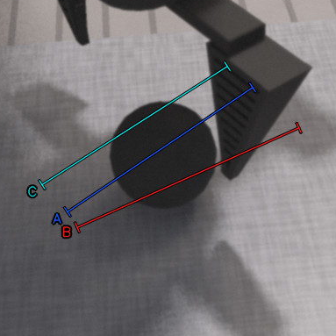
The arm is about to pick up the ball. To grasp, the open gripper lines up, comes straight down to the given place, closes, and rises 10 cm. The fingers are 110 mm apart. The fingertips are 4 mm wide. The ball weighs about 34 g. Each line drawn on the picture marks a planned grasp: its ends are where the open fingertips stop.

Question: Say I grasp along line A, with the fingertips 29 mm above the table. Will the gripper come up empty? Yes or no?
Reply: No
